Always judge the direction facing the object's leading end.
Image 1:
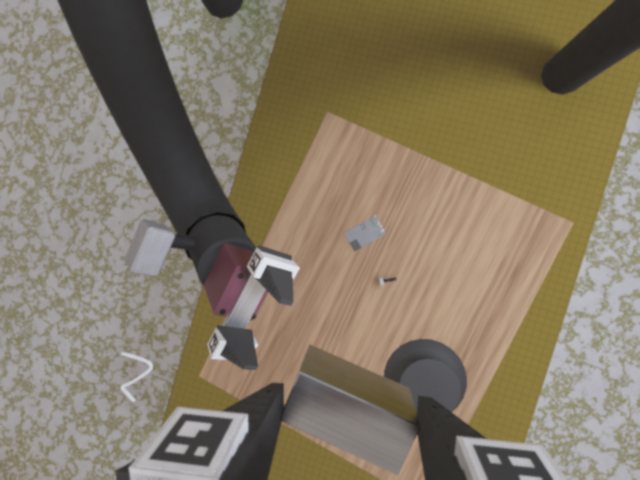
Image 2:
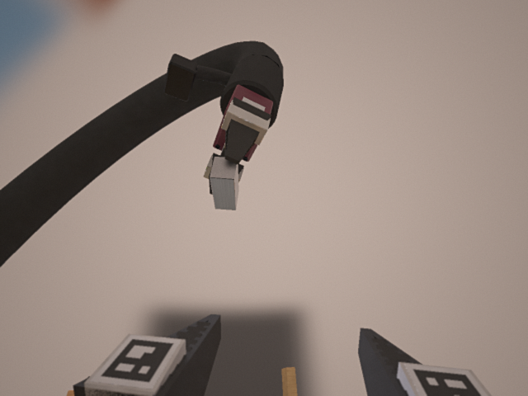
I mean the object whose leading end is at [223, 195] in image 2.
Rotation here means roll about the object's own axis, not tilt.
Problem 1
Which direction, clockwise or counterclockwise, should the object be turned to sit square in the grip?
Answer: Clockwise
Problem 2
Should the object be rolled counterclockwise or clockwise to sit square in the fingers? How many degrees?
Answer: Clockwise, 20°
